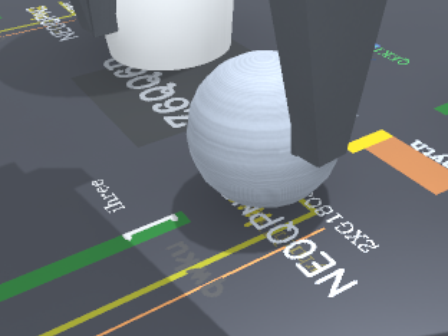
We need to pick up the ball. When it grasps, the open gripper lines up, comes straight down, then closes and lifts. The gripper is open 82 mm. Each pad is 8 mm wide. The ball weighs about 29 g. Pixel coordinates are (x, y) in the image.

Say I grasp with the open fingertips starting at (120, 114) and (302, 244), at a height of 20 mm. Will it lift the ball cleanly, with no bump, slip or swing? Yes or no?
No
